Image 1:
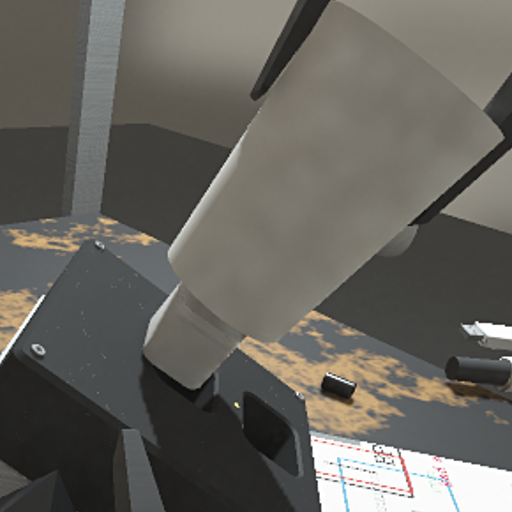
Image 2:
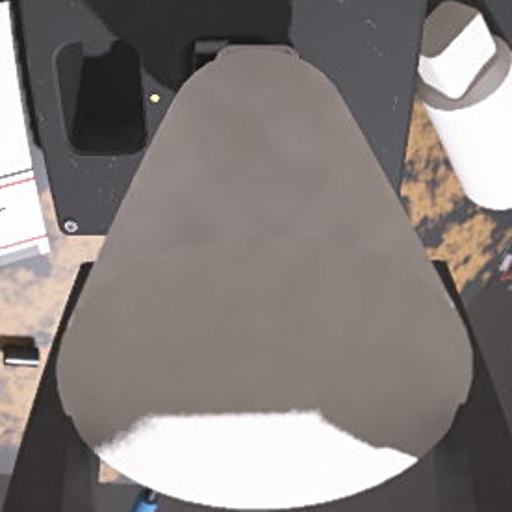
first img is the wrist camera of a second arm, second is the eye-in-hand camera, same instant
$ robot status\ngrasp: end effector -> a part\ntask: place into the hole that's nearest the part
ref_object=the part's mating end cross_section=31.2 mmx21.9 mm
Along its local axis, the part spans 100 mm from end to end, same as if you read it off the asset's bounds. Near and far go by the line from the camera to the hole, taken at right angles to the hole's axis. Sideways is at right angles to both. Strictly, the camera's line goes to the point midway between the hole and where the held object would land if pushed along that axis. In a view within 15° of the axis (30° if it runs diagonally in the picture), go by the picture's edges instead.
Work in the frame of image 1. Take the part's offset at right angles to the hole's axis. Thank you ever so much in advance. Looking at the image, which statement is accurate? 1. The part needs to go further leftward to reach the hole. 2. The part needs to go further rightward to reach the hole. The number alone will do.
2
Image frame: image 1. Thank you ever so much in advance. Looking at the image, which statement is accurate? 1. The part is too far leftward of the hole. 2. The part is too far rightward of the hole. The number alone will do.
1
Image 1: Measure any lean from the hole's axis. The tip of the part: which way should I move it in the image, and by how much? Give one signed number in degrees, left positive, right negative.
2°
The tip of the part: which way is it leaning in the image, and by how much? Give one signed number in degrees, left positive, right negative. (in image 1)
-2°
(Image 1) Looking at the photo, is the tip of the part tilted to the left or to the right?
To the right.
